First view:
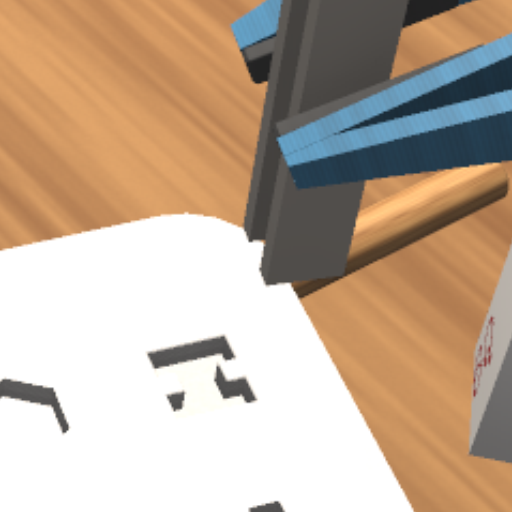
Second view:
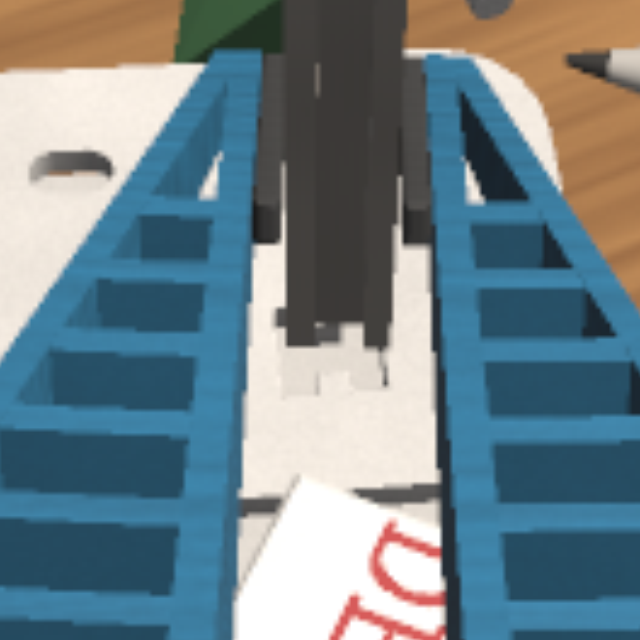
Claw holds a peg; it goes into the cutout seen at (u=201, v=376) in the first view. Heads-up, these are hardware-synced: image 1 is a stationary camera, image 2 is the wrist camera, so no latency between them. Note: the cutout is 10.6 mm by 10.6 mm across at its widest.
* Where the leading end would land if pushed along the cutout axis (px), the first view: (268, 361)
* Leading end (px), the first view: (292, 250)
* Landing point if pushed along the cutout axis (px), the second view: (338, 423)
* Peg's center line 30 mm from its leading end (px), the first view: (329, 71)
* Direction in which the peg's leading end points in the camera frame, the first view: [0.05, 0.69, 0.73]

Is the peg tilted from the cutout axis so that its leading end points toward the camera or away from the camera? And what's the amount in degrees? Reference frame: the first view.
0°
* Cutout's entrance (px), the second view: (329, 347)
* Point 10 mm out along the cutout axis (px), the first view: (210, 327)
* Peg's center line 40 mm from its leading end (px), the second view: (344, 32)
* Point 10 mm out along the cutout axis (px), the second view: (329, 295)

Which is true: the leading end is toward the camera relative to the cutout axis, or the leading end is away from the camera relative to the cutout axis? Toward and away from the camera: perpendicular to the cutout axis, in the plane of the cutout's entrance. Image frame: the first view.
Away

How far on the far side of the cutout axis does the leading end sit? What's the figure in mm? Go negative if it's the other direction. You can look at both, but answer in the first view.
+4.6

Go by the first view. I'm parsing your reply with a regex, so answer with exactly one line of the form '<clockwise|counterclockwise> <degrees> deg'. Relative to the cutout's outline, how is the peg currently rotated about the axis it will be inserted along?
clockwise 6 deg

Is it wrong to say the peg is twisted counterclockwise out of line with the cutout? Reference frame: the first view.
Yes

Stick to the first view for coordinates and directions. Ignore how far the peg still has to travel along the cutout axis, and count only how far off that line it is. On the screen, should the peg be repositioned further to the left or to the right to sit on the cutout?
It should be repositioned further to the left.
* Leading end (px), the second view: (339, 305)
